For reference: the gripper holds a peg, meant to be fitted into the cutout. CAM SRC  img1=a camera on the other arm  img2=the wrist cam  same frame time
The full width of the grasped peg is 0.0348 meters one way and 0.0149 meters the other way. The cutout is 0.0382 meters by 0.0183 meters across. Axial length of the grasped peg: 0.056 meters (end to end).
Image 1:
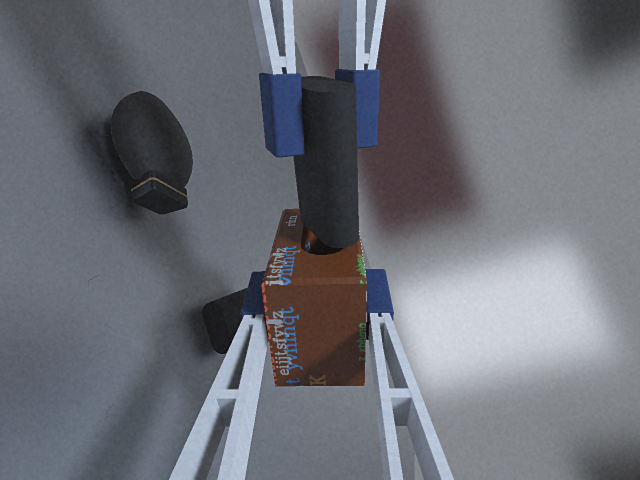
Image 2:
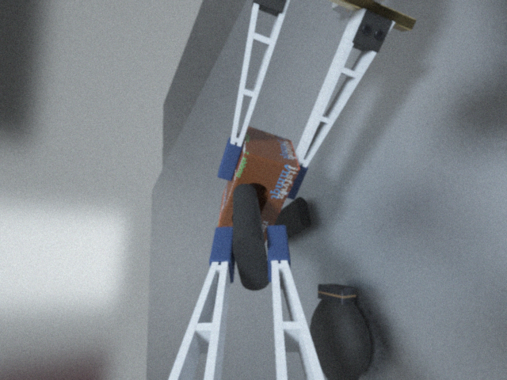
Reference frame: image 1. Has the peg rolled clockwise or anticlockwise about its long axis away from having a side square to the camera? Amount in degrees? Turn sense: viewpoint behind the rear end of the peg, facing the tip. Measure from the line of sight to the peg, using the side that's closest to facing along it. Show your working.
Across its tip, its midline runs from [312, 232] to [343, 222]
Square to the camera, that would run from [310, 228] to [346, 226]
So it's rolled about 26° anticlockwise
Answer: 26° anticlockwise

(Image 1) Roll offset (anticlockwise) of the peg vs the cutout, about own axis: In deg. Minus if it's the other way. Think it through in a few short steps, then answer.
Across its tip, its midline runs from [312, 232] to [343, 222]
Matched to the cutout, that would run from [310, 228] to [346, 226]
So it's rolled about 28° anticlockwise
Answer: 28

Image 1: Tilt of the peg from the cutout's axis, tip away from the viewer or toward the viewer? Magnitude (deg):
4° away

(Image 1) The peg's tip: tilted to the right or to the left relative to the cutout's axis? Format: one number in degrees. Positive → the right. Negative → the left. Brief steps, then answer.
Tip at [328, 227]
50 mm back along its center line: [319, 102]
If it were straight, that would be at [324, 100]
The difference has a component of 5.0 px to the left
At about 2.86 px/mm, that's 5.0 / 2.86 = 1.7 mm
Its rear end leans asin(1.7 / 50) = 2° that way, so its tip points to the right
Answer: 2

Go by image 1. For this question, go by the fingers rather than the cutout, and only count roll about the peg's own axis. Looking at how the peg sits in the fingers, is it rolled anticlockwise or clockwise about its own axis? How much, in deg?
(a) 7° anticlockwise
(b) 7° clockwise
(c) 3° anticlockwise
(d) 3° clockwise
a

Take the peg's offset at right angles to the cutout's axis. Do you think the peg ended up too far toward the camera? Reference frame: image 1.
Yes

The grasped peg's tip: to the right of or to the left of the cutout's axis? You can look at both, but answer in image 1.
right

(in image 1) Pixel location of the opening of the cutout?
[323, 232]

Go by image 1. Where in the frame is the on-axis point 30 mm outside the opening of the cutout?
[321, 163]

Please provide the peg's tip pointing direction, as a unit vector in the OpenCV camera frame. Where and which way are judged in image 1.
[0.07, 0.84, 0.54]

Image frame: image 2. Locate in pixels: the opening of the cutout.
[249, 207]

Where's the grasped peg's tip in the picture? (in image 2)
[247, 207]

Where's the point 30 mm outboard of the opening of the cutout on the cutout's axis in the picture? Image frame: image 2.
[249, 235]

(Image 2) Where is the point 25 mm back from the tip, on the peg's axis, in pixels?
[249, 228]

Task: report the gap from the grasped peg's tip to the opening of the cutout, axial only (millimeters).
3.1

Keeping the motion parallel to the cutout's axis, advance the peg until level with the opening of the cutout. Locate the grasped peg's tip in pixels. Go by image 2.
[247, 204]

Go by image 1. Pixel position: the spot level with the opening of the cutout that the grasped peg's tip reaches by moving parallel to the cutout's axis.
[328, 234]

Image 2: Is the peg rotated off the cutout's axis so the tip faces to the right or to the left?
left

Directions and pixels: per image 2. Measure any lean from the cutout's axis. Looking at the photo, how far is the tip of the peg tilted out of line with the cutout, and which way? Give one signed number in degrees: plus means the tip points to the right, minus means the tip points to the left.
-3°
